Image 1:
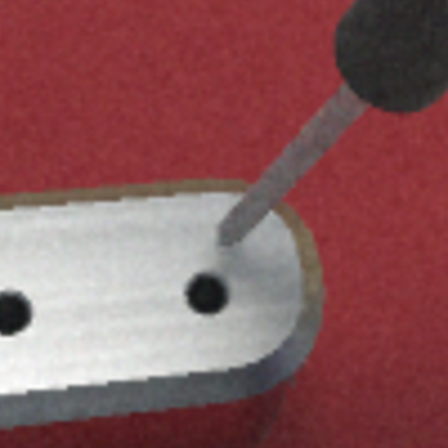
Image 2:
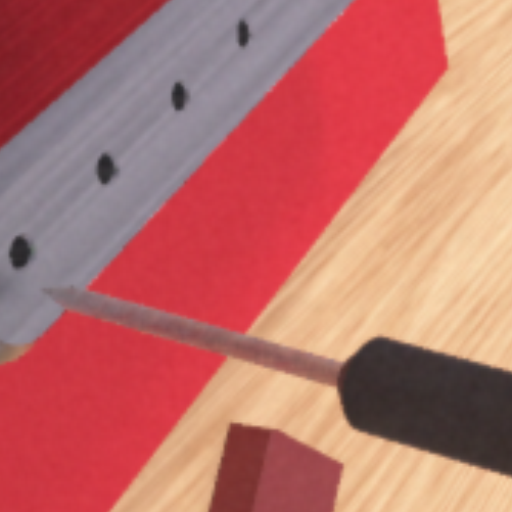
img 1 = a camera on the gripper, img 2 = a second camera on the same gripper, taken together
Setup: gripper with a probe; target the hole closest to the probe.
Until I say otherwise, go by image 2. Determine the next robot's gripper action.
Tilt the probe's tail end 6° up in the image and 9° away from the camera, pivoting on its tip. Move the probe 3.0 mm up in the image and 1.2 mm towards the camera. Then slide it straight in.
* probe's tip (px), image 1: [218, 245]
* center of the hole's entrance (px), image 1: [207, 293]
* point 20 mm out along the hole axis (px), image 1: [240, 196]
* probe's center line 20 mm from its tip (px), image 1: [309, 145]
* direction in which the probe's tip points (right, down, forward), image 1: [-0.43, 0.49, 0.76]
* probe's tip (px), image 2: [42, 290]
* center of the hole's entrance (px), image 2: [22, 253]
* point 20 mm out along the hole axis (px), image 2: [229, 279]
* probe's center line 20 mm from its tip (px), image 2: [221, 341]
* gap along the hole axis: 1.4 mm
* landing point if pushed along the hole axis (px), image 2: [29, 288]
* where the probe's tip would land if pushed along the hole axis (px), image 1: [216, 251]

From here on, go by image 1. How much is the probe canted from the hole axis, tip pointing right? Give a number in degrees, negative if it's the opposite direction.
-11

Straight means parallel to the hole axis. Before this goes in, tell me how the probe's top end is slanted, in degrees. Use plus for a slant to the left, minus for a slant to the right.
-11°
